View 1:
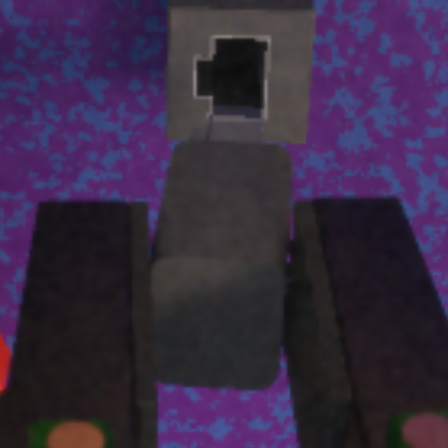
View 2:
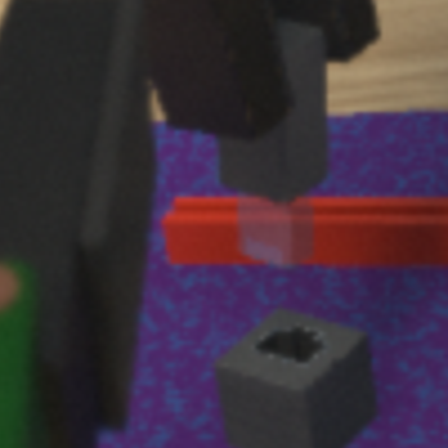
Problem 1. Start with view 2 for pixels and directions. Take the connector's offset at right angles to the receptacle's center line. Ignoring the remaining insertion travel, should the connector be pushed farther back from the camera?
No.

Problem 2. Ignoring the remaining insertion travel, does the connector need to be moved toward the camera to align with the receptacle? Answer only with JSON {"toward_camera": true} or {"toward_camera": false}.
{"toward_camera": true}

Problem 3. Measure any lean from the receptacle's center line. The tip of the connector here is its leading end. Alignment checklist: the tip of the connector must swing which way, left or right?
right

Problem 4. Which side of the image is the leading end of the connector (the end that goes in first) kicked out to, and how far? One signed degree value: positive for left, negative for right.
6°

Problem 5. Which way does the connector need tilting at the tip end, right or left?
Right
